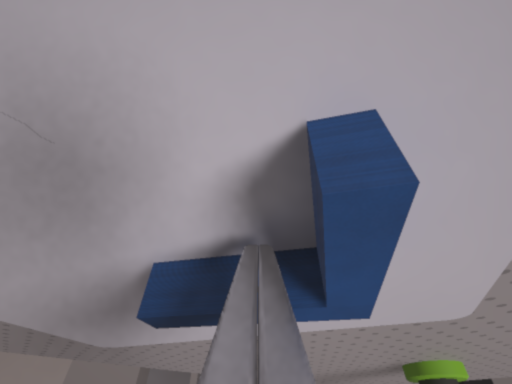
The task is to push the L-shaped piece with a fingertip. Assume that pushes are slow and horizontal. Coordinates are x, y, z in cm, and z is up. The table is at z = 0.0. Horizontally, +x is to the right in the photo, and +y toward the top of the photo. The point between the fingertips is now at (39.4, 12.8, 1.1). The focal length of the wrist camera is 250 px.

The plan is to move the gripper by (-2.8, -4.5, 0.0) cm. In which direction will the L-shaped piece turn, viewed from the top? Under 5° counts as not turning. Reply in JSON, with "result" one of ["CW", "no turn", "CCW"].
{"result": "CCW"}

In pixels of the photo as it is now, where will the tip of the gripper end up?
(213, 283)

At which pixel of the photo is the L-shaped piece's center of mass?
(281, 269)

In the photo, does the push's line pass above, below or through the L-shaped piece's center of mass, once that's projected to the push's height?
Above it
